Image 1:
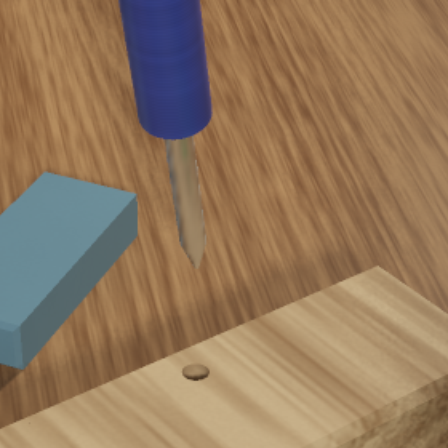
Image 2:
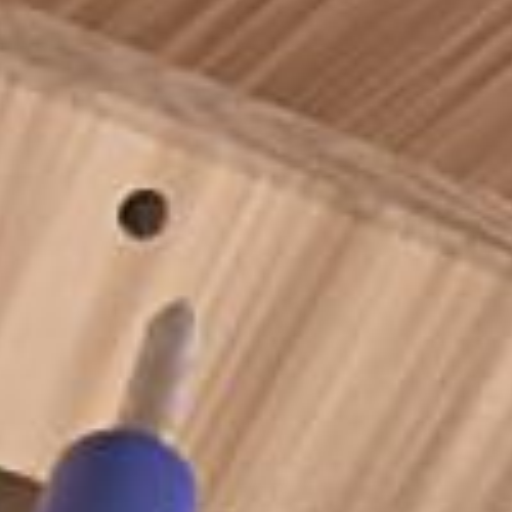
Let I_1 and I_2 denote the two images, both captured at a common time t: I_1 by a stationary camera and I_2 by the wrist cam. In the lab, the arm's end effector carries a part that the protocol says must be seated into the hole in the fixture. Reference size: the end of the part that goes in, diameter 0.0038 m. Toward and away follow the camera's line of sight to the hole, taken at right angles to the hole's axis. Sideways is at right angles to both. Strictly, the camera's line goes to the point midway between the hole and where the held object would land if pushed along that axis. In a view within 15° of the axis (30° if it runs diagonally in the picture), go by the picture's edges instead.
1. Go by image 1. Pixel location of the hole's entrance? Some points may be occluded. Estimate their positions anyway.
(195, 372)

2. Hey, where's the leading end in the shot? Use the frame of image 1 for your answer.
(196, 267)

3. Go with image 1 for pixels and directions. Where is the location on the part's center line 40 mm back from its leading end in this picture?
(167, 55)

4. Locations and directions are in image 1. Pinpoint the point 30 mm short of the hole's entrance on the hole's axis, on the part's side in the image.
(197, 202)

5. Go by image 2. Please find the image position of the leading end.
(182, 300)

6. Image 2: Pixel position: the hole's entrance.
(143, 214)

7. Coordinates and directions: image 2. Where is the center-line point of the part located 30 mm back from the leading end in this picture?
(122, 493)

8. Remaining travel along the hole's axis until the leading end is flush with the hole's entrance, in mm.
19 mm

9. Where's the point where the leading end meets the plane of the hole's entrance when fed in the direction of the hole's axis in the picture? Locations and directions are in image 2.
(143, 214)

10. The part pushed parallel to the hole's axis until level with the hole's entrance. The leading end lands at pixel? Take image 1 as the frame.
(196, 372)

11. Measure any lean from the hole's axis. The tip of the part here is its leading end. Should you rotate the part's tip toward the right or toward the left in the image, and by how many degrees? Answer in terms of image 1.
Toward the left, 6°

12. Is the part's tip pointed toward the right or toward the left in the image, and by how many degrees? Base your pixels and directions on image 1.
Toward the right, 6°

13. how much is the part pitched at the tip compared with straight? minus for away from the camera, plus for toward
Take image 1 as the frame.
-16°
